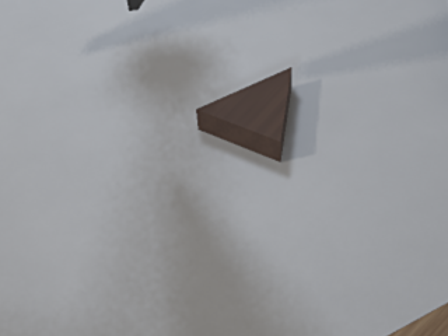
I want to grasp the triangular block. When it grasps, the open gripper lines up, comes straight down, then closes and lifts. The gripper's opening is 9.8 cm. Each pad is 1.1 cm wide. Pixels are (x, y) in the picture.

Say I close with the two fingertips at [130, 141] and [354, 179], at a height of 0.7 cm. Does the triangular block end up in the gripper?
No
